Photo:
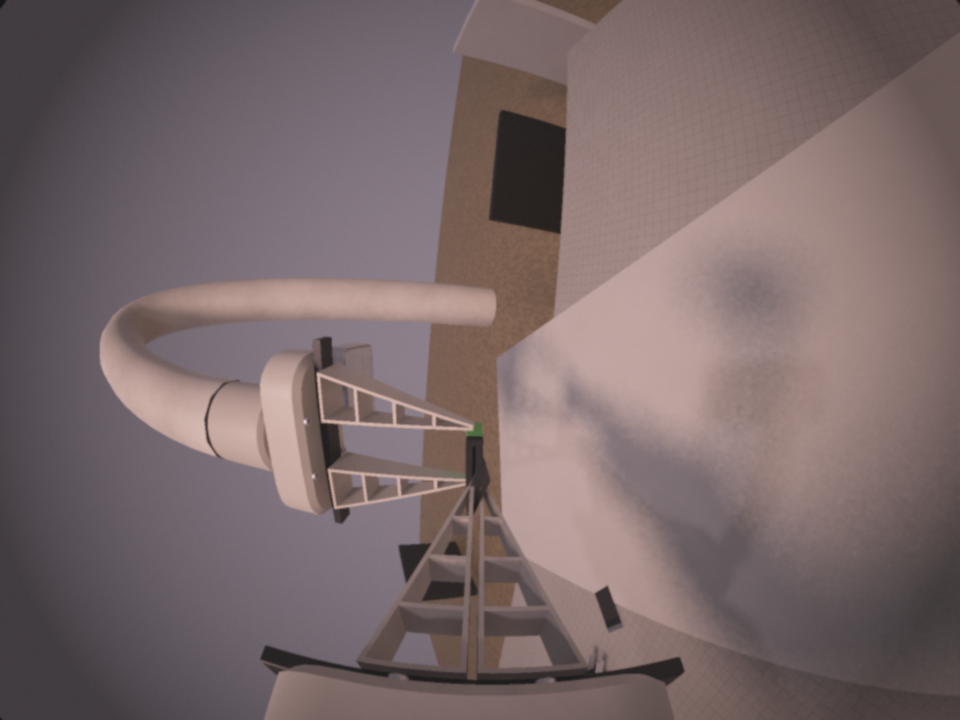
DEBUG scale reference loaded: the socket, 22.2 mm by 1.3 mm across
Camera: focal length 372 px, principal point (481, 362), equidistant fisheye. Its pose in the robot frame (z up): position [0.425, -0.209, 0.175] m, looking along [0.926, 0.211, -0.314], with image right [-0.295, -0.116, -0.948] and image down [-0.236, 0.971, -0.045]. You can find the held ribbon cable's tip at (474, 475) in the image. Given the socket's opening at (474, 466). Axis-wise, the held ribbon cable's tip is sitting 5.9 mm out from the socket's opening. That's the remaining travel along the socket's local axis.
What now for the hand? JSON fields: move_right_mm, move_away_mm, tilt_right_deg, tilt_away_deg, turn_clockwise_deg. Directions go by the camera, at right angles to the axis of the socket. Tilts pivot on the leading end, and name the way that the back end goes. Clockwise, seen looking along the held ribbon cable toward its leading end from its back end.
{"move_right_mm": 0.0, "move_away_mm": -1.9, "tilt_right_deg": -2, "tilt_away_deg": 12, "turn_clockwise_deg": -24}
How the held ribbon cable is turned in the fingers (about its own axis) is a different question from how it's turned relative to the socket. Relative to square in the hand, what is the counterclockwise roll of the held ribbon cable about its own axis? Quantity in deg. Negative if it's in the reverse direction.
-23
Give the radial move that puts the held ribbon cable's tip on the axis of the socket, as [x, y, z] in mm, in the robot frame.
[0.1, -1.8, 0.2]
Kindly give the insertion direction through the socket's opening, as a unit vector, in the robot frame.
[0.96, 0.00, -0.27]
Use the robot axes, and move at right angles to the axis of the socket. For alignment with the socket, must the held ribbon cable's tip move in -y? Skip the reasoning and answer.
yes
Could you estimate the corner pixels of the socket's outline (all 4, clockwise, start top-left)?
(473, 446), (475, 446), (474, 485), (472, 485)
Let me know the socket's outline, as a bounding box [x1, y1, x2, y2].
[472, 446, 475, 485]
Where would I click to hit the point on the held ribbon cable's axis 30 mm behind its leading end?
(477, 497)
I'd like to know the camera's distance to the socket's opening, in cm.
19.0 cm
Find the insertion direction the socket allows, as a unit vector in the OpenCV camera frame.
[-0.03, -0.22, 0.98]
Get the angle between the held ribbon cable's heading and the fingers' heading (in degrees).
24°
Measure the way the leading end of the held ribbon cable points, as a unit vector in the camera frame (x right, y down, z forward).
[-0.07, -0.01, 1.00]
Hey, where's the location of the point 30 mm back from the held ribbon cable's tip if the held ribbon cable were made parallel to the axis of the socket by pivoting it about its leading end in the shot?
(475, 510)
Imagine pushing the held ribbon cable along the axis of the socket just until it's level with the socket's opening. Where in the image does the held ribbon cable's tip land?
(474, 469)
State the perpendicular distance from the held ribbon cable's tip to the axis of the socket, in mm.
2 mm
